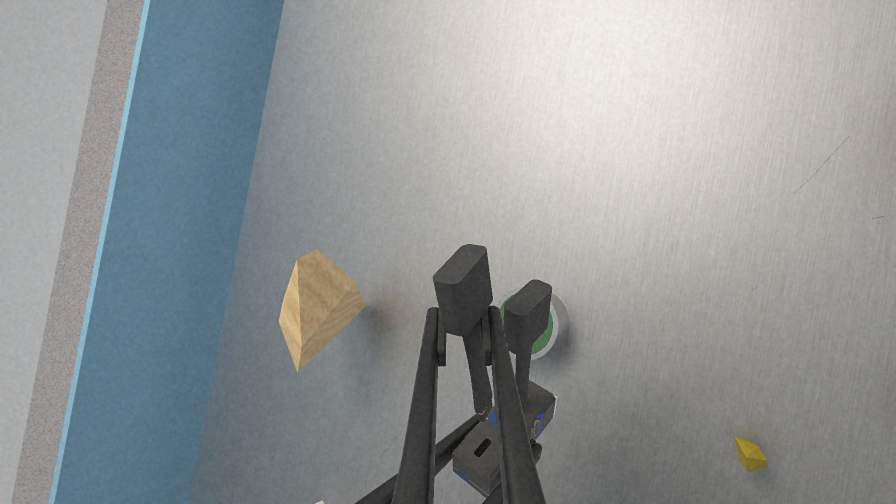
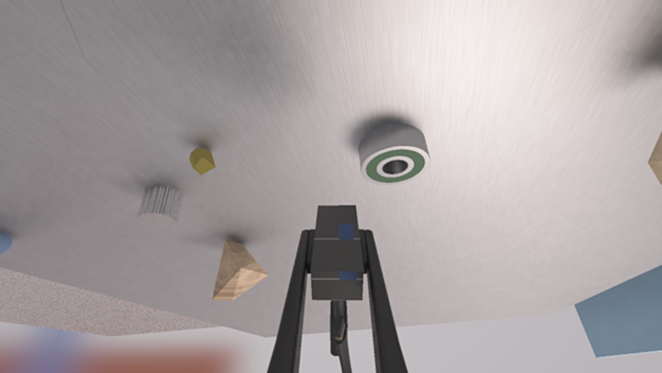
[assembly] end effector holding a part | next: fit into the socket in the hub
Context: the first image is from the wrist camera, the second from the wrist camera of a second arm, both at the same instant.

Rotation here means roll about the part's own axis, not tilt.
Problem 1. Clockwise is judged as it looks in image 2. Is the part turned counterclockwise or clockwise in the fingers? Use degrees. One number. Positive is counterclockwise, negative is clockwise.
+29.3
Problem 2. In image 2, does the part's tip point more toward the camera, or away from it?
toward
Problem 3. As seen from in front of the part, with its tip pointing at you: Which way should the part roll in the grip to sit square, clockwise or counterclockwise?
clockwise
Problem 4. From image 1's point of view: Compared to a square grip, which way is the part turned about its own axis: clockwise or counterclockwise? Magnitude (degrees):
29.3 degrees clockwise
